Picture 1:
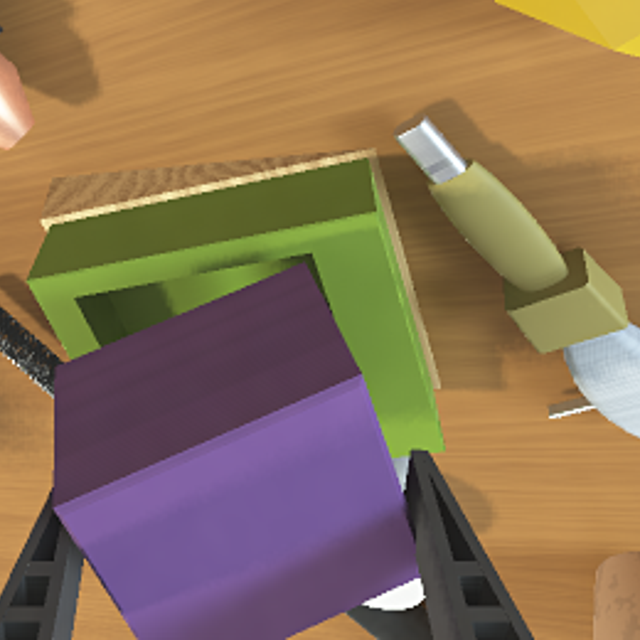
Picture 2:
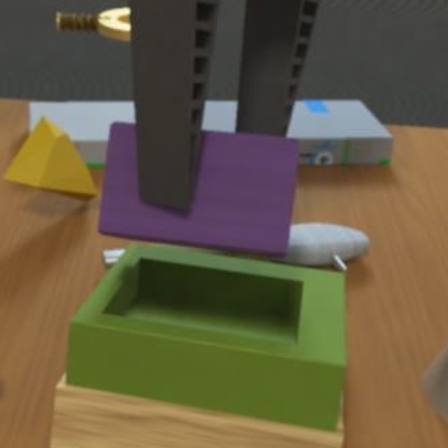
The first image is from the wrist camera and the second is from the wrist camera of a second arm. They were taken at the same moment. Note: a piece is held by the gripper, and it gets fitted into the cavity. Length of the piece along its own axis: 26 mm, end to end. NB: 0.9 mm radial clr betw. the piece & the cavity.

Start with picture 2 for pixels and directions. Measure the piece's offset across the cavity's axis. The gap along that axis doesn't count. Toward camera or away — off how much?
1.8 mm away from the camera.

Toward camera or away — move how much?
1.8 mm toward the camera.

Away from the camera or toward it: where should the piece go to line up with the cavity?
Toward it

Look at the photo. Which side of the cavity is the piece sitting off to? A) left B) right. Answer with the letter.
A

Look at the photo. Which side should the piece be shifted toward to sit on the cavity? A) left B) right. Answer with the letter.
B

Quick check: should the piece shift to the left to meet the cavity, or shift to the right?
It should shift to the right.

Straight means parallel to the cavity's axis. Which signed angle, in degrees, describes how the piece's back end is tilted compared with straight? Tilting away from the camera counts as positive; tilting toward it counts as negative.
+18°

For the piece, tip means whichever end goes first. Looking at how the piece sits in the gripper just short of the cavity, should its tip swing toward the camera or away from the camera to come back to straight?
Its tip should swing 18° away from the camera.
